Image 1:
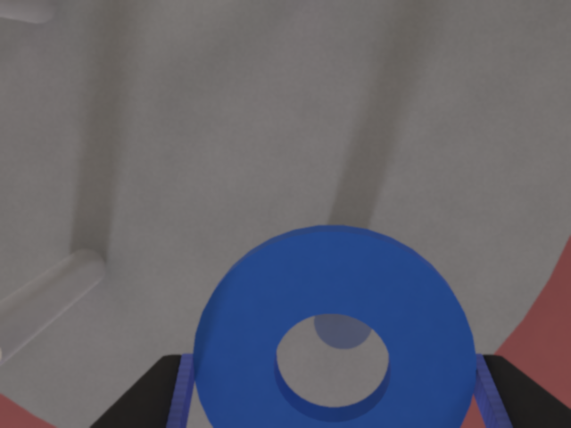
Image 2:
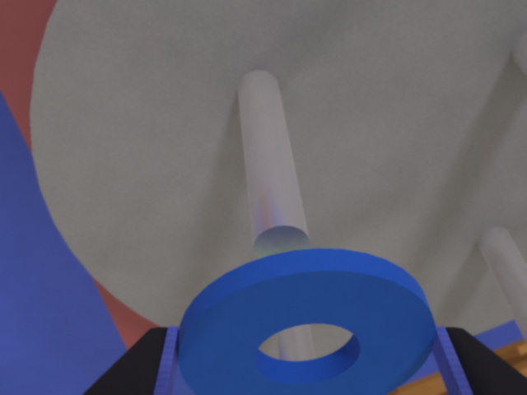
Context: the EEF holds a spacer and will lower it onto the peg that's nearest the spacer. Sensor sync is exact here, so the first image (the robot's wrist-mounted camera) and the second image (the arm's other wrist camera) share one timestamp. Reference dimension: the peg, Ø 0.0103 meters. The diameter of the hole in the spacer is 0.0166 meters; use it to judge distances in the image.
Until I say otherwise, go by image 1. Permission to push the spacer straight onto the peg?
Yes. It's lined up and straight, so slide it straight on.
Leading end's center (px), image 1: [332, 355]
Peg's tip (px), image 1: [343, 322]
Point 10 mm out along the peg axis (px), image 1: [343, 345]
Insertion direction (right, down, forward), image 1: [0.08, -0.21, 0.97]
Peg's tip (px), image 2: [281, 245]
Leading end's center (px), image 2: [304, 332]
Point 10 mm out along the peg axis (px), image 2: [287, 288]
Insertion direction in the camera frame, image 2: [-0.08, -0.67, 0.74]
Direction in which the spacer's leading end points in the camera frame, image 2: [-0.09, -0.67, 0.74]
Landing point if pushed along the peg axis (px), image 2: [290, 251]
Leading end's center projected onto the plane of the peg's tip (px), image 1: [333, 312]
